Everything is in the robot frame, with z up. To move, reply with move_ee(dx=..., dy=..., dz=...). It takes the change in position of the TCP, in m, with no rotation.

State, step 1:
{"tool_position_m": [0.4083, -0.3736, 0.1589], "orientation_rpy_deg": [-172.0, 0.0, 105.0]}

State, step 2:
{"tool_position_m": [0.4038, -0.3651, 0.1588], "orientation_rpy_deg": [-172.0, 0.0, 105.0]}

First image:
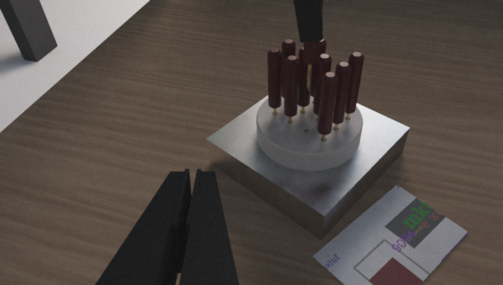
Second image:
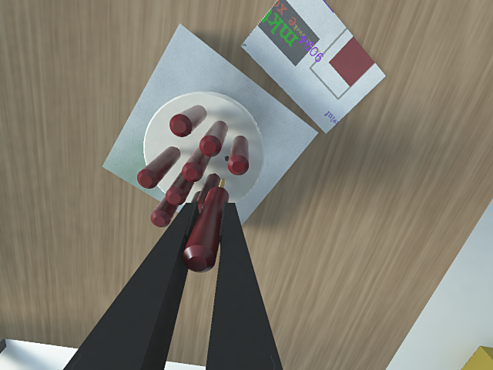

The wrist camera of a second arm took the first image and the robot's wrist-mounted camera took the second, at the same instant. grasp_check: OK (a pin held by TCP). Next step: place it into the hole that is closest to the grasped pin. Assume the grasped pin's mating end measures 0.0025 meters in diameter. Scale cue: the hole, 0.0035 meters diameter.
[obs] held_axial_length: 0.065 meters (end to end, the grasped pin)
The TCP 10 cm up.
move_ee(dx=0.0000, dy=0.0000, dz=0.1000)
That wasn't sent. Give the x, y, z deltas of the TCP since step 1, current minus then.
[-0.0045, 0.0085, -0.0001]
